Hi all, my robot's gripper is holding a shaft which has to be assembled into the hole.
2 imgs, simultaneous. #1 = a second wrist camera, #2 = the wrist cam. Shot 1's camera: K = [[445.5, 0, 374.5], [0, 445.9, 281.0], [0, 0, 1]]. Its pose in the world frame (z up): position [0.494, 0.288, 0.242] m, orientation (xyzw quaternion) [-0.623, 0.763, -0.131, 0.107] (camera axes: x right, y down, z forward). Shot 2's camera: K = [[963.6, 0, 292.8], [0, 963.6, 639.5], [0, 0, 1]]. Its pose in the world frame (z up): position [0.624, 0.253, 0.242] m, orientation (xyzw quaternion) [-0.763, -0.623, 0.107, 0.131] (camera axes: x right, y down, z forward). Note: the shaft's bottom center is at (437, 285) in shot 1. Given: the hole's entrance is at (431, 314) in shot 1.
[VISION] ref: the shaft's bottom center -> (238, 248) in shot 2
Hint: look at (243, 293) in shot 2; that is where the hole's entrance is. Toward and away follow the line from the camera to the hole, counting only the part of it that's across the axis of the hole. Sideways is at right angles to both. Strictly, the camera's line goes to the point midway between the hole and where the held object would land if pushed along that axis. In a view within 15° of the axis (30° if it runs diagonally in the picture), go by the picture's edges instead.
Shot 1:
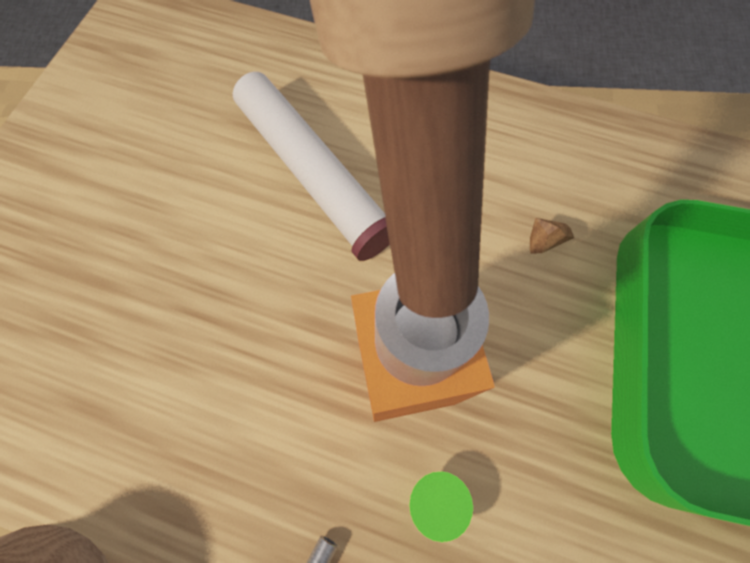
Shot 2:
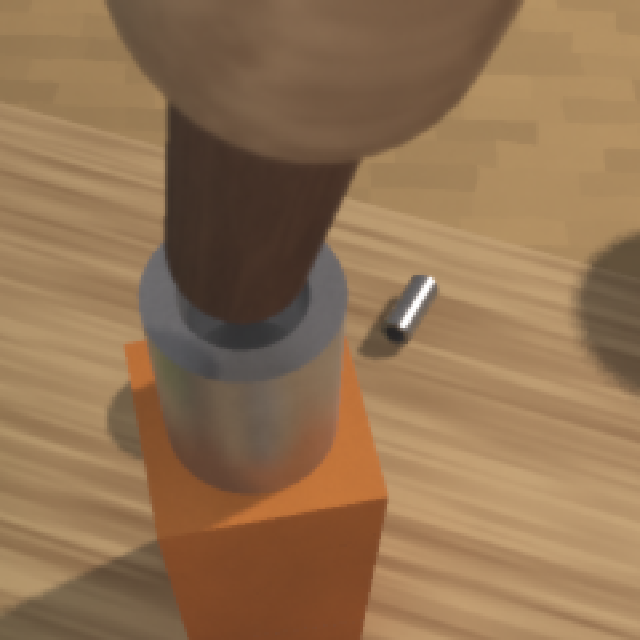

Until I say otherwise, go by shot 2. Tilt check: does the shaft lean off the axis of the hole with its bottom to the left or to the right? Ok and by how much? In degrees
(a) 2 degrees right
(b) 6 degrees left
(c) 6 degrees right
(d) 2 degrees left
b
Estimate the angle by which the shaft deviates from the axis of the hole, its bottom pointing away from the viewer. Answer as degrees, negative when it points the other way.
22
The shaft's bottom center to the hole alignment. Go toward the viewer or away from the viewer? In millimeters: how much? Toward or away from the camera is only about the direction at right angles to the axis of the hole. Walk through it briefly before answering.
Shot 2: bottom at (238, 248), hole at (243, 293)
Shot 1: bottom at (437, 285), hole at (431, 314)
Let g be the gap along the axis, d the offset away from shot 2's camera, and s the offset to the right in shot 2
s ≈ -0.1 mm
In shot 2 it looks 5.9 mm out along the axis: 0.63 g + 0.77 d = 5.9
In shot 1 it looks 7.3 mm out along the axis: 0.29 g - 0.83 d - 0.48 s = 7.3
Solving: g = 14.0 mm, d = -3.8 mm
Final answer: 3.8 mm away
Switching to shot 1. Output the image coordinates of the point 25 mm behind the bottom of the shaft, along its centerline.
(433, 211)
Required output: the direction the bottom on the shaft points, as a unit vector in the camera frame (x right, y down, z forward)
[0.14, 0.65, 0.75]
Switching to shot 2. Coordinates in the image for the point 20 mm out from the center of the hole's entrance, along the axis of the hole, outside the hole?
(235, 194)
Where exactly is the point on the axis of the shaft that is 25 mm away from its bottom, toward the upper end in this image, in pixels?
(257, 168)
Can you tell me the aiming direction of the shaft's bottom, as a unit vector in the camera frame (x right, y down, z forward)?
[-0.14, -0.03, 0.99]
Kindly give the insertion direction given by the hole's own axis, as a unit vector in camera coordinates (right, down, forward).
[0.00, 0.33, 0.94]
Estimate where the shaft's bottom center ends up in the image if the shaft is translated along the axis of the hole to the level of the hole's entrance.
(243, 313)
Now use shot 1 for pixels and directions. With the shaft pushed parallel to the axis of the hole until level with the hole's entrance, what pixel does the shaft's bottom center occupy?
(430, 301)
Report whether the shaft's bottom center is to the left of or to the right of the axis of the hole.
left
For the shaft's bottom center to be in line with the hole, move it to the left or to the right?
right
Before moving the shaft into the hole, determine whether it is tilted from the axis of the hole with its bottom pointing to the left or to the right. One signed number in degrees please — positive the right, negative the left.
16
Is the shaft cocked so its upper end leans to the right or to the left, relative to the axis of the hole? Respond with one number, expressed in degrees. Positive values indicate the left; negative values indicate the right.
16
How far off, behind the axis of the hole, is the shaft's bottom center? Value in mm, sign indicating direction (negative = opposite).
3.4
